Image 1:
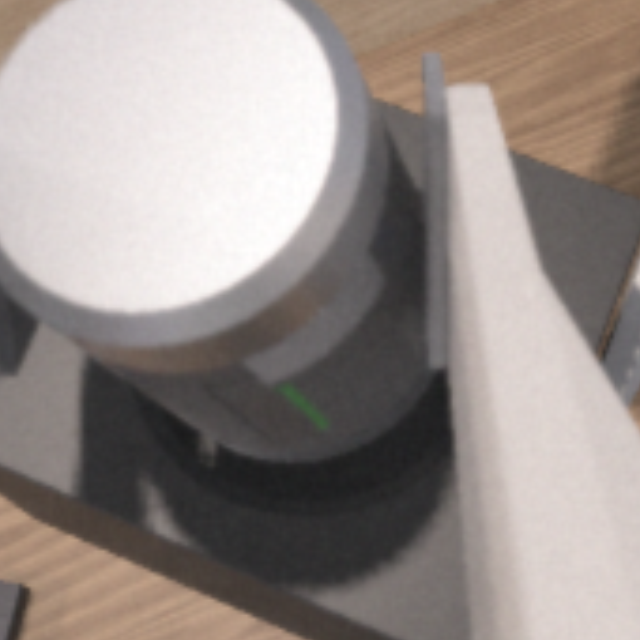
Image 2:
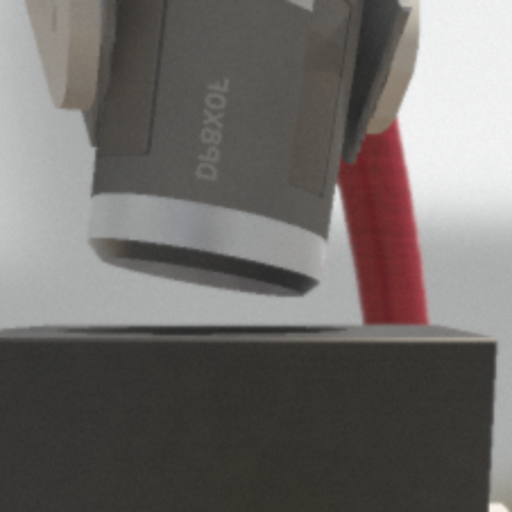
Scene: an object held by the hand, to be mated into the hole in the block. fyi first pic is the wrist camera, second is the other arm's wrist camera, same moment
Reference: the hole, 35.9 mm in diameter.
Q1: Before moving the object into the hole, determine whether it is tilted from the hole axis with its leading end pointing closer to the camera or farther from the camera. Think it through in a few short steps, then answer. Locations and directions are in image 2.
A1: If it were straight, the object would be seen about 91° from end-on
It's seen about 94° from end-on
Its tail end leans 94 - 91 = 3° farther from the camera, so its leading end points closer to the camera
=> Closer
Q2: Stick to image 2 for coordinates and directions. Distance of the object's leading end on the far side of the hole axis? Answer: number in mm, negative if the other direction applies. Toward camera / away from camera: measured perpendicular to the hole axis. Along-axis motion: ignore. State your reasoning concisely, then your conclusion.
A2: Image 2: leading end at [204, 278], hole at [204, 329]
Image 1: leading end at [304, 312], hole at [310, 329]
Let g be the gap along the axis, d the offset away from image 2's camera, and s the offset to the right in image 2
s ≈ 0.2 mm
In image 2 it looks 6.7 mm out along the axis: 1.0 g + 0.03 d = 6.7
In image 1 it looks 1.8 mm out along the axis: 0.28 g - 0.85 d + 0.44 s = 1.8
Solving: g = 6.7 mm, d = 0.2 mm
=> 0.2
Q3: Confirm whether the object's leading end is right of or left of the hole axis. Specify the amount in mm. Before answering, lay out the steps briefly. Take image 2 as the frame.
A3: Leading end at [204, 278], hole at [204, 329]
Gap along the axis ≈ 6.7 mm
Pushed straight in, it lands at [205, 329]
Its miss has a component of 1.4 px right
Scale that way ≈ 7.29 px/mm
Offset = 1.4 / 7.29 = 0.2 mm
=> Right, 0.2 mm
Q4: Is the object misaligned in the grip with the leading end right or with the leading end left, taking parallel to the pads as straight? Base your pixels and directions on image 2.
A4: Left
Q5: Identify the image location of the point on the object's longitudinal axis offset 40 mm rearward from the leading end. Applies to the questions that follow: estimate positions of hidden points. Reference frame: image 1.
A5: [186, 171]
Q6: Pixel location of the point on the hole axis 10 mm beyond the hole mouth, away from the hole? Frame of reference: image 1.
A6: [305, 301]
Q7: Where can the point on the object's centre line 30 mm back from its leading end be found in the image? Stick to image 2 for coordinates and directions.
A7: [234, 41]
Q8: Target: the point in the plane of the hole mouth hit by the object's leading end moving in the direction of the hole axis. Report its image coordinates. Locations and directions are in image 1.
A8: [308, 330]
